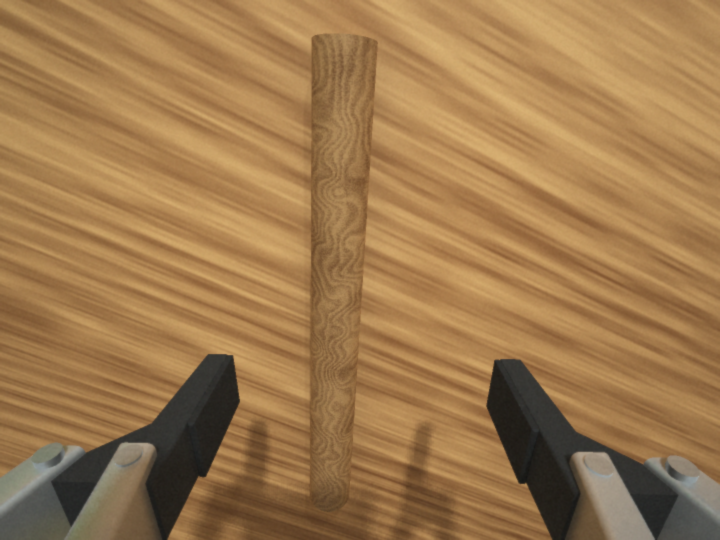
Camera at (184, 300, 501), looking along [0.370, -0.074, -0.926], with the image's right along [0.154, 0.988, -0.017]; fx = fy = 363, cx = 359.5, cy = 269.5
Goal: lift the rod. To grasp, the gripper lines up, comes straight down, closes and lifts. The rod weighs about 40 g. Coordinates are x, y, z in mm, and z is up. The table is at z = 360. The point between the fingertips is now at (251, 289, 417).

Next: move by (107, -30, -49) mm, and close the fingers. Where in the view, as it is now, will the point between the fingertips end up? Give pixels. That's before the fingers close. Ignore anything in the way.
(337, 489)

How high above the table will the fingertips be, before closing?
9 mm

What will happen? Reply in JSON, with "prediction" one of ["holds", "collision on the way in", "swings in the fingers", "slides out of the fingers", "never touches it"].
{"prediction": "holds"}
